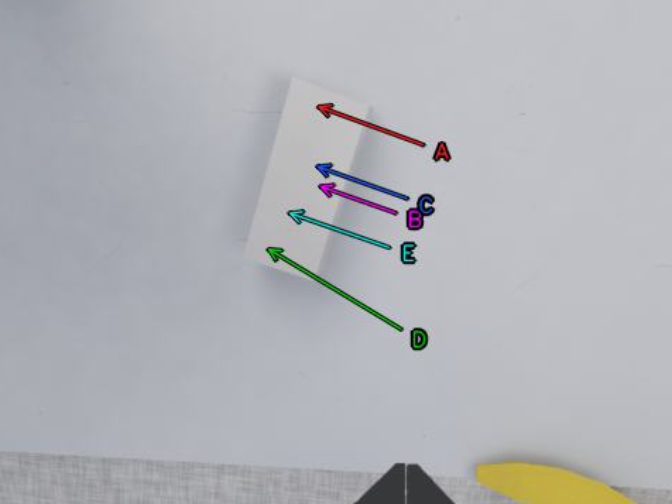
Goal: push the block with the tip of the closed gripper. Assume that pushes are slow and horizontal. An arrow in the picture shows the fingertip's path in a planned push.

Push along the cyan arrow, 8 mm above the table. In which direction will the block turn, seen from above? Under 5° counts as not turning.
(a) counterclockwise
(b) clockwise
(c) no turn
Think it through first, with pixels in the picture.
The push goes from [389, 247] to [290, 213].
In the picture, it goes mostly left.
The center of mass is at [309, 181].
The push's line passes below the center of mass.
Pushing left, below the center of mass, turns it clockwise.
Answer: b
